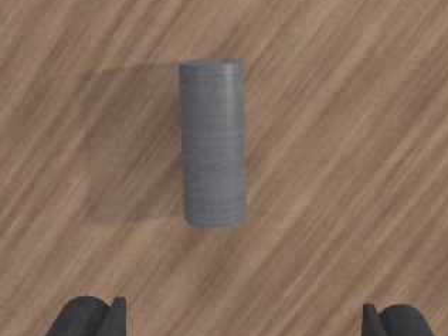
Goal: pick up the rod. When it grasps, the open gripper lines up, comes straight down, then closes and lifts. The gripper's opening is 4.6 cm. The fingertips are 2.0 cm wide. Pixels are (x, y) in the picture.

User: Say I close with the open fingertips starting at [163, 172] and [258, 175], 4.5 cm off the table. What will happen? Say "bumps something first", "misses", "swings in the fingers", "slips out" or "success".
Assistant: misses
